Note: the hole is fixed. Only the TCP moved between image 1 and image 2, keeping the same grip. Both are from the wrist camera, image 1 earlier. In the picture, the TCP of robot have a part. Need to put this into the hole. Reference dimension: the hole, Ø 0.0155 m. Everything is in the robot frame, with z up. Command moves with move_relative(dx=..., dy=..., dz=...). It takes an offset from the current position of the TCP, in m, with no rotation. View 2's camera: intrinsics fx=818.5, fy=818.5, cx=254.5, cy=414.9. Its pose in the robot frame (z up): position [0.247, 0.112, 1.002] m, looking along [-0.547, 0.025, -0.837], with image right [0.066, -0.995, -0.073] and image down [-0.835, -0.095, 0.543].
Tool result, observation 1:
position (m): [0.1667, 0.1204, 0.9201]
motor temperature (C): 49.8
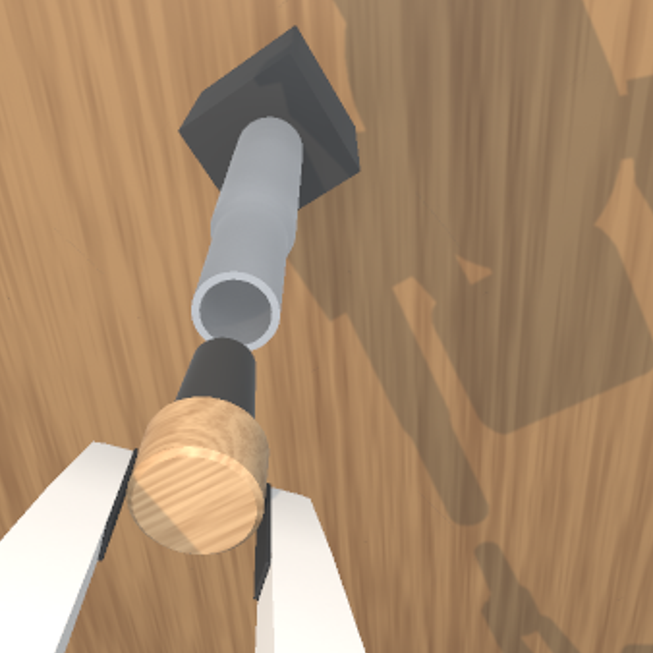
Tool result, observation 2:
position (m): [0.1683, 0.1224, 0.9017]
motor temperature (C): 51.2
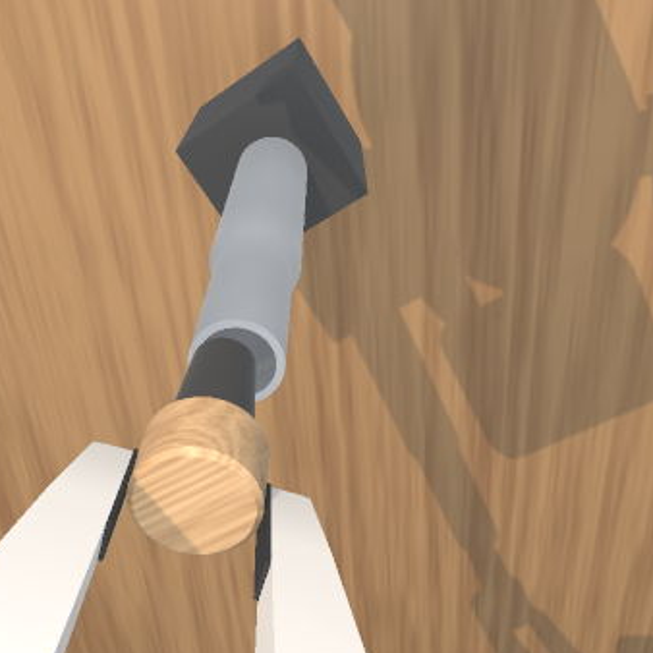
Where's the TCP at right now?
[0.1683, 0.1224, 0.9017]
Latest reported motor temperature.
51.2 C
